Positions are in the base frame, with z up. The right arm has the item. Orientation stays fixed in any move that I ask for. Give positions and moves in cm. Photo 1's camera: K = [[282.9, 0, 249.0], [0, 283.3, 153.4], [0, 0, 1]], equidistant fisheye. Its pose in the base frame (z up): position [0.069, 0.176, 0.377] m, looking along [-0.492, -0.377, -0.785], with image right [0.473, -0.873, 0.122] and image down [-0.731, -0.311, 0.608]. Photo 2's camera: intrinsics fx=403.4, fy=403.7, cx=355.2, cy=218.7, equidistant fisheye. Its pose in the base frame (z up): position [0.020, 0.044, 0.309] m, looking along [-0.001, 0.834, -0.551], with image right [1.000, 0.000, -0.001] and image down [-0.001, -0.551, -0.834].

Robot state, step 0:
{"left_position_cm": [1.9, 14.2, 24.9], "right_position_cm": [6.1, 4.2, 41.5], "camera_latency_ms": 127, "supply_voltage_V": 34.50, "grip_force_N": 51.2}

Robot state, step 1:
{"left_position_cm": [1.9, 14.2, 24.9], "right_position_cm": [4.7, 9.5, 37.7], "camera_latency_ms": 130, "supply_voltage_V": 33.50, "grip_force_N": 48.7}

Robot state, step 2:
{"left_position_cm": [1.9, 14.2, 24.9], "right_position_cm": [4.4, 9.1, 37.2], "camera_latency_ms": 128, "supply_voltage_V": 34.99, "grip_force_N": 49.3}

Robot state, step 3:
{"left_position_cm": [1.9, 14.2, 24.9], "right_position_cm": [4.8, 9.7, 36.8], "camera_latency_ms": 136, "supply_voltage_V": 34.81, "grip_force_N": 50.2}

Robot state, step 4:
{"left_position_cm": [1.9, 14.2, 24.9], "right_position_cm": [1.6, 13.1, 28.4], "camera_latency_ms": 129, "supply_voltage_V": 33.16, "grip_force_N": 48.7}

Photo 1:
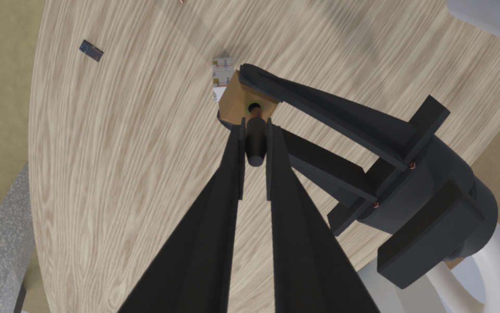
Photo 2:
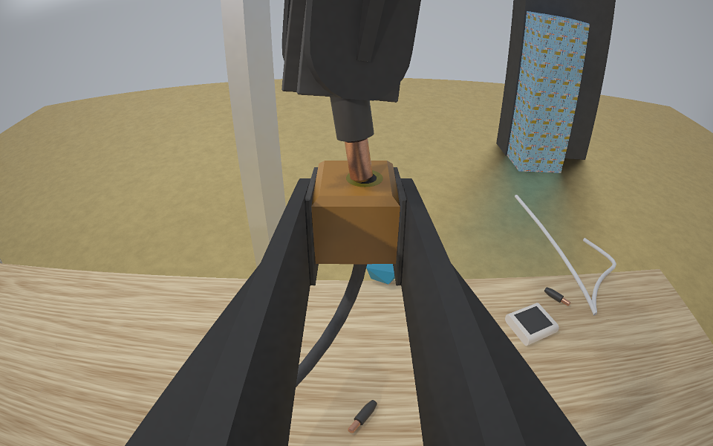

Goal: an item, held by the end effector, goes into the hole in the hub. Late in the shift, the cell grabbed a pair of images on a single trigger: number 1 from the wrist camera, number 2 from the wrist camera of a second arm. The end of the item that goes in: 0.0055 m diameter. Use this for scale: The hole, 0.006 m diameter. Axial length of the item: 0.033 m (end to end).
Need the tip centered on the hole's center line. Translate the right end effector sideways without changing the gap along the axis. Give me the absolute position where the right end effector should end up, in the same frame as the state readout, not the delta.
[1.7, 13.3, 28.4]

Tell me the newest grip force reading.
48.7 N
